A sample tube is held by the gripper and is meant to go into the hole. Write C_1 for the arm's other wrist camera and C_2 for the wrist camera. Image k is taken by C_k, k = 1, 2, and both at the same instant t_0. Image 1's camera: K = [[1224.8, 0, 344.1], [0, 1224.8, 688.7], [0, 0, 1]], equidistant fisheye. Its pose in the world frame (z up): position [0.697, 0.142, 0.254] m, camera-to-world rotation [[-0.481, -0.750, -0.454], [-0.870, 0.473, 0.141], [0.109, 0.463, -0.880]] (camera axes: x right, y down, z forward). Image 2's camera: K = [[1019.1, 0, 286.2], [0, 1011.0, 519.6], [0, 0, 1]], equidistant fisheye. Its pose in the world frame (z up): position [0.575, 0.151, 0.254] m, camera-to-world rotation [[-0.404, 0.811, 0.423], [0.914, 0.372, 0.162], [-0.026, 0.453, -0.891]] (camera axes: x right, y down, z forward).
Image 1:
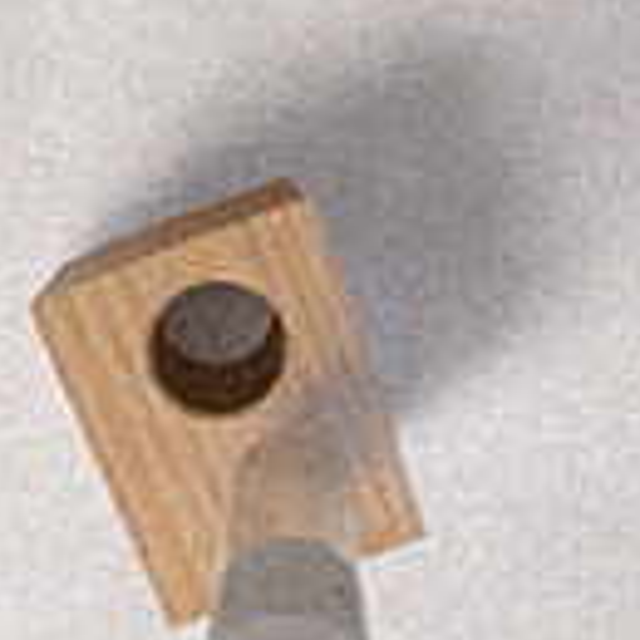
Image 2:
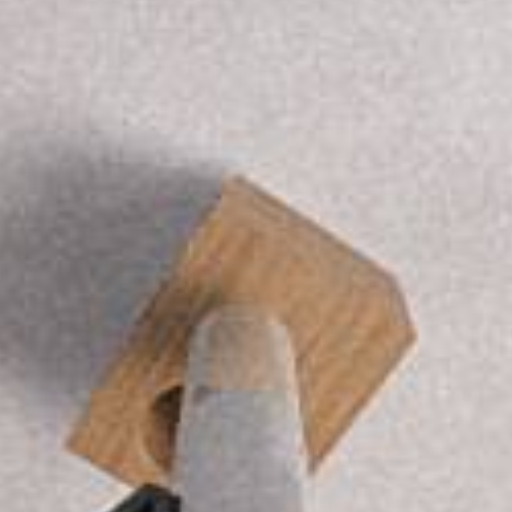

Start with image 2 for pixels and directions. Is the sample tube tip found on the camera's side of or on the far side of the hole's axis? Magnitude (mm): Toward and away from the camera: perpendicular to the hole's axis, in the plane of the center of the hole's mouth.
Camera's side, 23.9 mm

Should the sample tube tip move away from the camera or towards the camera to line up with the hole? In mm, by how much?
Away, 23.9 mm

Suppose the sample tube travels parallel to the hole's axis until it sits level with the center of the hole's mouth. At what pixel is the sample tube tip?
(243, 337)

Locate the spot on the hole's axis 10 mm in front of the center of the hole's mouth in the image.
(187, 453)

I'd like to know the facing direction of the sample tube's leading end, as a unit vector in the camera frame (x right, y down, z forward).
[-0.04, -0.49, 0.87]

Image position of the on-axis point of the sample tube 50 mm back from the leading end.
(239, 461)

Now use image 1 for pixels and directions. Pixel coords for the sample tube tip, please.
(289, 489)

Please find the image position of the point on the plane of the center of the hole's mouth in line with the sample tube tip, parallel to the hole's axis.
(285, 473)

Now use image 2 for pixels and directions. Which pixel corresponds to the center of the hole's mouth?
(193, 435)

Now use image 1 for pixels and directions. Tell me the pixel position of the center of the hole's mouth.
(219, 348)

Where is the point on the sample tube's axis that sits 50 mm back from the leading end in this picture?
(288, 624)

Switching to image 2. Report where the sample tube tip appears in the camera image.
(240, 350)

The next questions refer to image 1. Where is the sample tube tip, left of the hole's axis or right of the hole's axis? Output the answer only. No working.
Right

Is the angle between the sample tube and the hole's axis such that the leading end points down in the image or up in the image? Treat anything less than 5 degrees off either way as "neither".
neither
